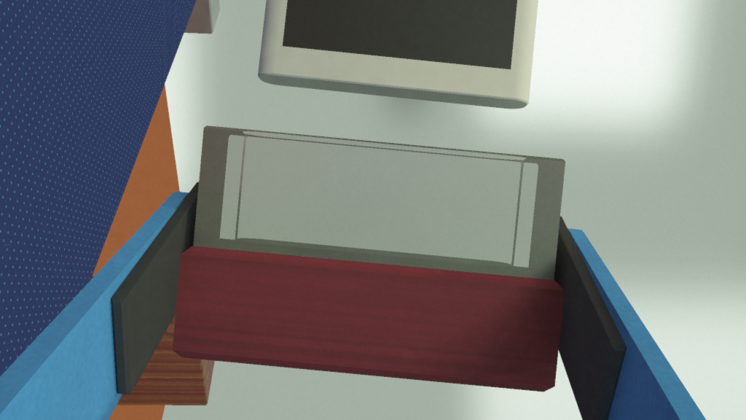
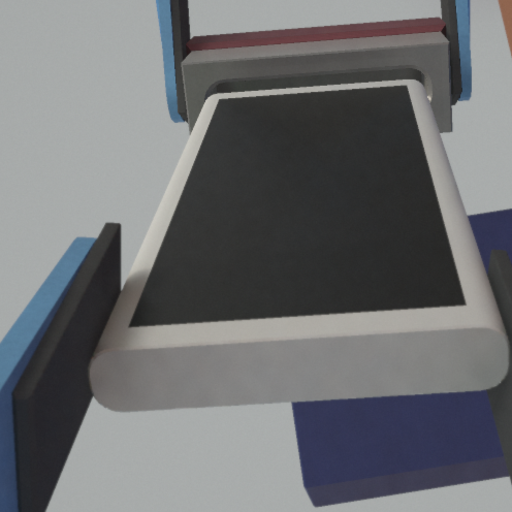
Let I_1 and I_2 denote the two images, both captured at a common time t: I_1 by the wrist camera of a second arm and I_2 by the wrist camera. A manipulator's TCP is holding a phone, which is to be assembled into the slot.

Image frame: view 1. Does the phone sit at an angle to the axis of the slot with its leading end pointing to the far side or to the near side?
near side
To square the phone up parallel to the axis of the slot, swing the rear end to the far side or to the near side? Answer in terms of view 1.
near side
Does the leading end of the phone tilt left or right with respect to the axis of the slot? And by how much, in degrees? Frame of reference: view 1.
0 degrees
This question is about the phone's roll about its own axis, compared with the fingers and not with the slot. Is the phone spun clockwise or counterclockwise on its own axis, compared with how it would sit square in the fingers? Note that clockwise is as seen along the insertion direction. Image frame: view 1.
counterclockwise
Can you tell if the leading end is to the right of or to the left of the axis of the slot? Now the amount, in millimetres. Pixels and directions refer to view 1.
right, 1 mm
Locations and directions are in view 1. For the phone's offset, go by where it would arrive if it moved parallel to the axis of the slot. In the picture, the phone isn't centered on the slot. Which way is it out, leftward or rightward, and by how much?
Rightward, 1 mm
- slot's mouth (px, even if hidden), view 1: (384, 145)
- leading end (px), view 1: (392, 92)
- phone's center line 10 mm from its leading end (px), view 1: (398, 35)
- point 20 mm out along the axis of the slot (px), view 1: (395, 30)
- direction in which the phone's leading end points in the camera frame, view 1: [-0.10, 0.99, -0.05]
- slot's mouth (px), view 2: (318, 98)
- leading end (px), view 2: (314, 105)
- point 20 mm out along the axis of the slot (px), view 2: (317, 116)
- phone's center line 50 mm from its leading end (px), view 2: (309, 183)
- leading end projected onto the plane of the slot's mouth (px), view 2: (315, 97)
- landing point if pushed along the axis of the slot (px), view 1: (387, 146)
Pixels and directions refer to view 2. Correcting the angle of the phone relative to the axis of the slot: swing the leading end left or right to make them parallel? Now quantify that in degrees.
0 degrees
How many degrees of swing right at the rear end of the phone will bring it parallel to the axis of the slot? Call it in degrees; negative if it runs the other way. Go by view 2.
0
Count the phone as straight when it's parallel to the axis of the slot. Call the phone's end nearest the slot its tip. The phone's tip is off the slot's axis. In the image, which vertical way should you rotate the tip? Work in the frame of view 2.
Down
